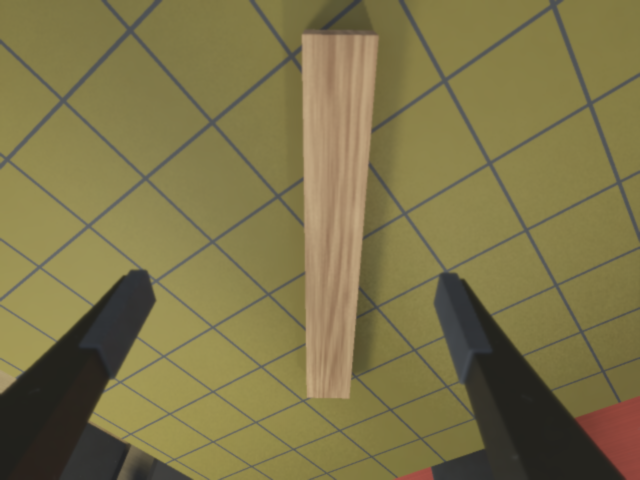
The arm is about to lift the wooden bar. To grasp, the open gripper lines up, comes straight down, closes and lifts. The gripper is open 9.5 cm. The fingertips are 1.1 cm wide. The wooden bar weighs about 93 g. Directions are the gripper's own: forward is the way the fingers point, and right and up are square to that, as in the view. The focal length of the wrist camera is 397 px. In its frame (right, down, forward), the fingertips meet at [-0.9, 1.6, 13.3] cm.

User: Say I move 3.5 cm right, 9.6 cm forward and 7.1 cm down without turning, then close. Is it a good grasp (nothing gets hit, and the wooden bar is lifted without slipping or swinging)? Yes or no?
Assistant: Yes

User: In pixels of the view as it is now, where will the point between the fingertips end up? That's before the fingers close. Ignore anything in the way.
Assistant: [362, 276]

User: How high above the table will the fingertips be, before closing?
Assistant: 0.5 cm
